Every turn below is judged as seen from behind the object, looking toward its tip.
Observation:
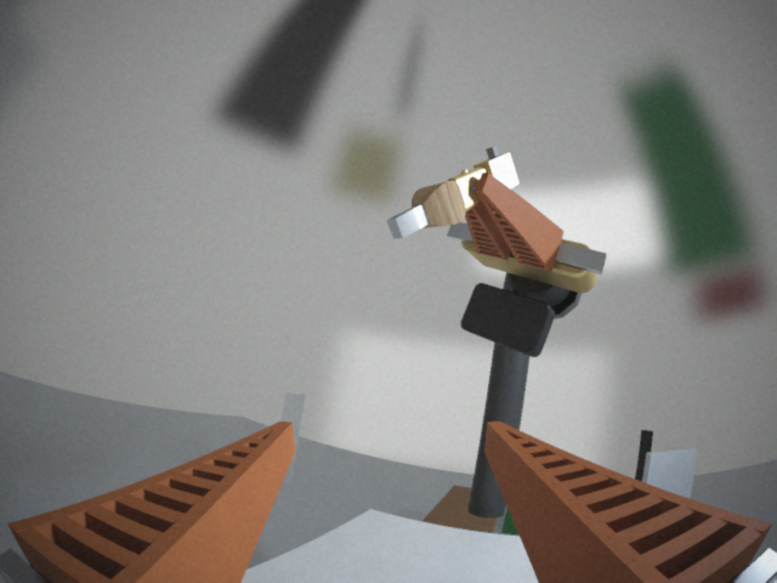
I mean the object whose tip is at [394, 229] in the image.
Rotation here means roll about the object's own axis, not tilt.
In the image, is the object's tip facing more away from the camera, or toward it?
toward

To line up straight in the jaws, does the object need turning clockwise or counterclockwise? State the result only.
counterclockwise
